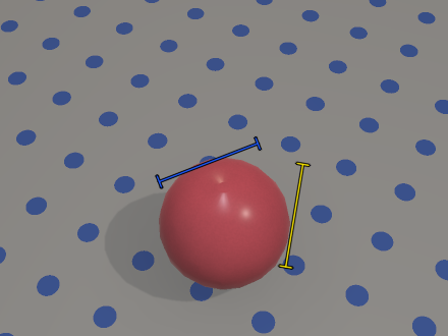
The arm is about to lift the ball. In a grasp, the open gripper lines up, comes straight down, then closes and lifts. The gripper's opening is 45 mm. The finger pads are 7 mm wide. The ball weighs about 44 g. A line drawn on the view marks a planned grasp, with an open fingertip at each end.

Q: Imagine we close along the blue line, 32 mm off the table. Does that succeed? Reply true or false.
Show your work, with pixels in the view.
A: Open fingertips: (159, 181) and (257, 143)
Way in: clear.
The fingers overlap it by 7 mm from their tips.
They only catch its edge, so the first finger pushes it aside.
Answer: false
